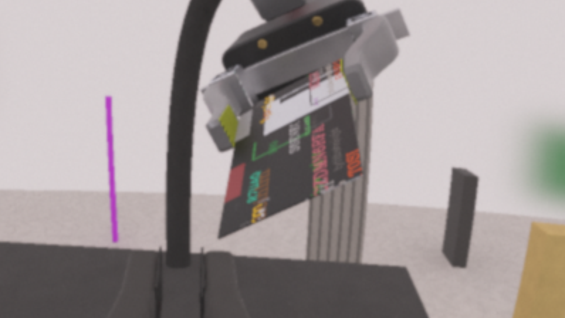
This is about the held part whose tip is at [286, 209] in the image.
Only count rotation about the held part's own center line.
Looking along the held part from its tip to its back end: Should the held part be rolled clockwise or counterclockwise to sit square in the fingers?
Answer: Clockwise
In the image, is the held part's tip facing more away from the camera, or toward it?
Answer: Toward
